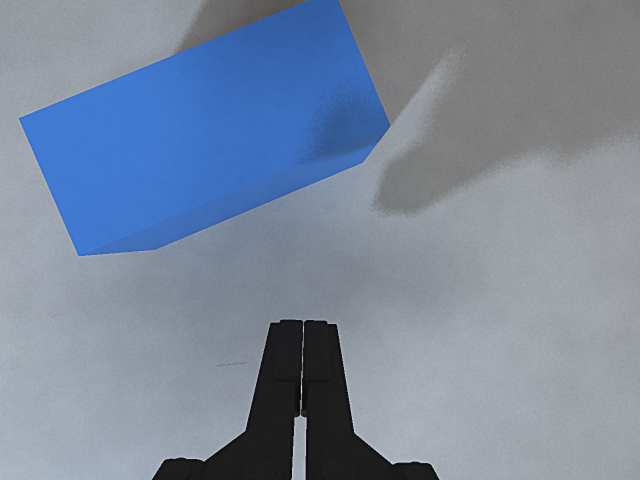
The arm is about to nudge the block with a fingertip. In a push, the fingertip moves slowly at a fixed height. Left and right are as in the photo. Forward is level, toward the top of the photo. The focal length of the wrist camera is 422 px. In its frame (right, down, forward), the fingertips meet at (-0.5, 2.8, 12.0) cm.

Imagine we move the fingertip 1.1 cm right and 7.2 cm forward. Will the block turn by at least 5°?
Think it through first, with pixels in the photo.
The push goes from (303, 338) to (340, 84).
In the photo, it goes mostly up.
The center of mass is at (227, 145). Projected to the push's height, it's at (215, 131).
The push's line passes right of the center of mass.
Pushing up, right of the center of mass, turns it counterclockwise.
Answer: Yes

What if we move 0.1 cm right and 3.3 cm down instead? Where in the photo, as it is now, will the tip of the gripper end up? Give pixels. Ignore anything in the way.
(306, 316)

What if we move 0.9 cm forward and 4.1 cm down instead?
(304, 288)
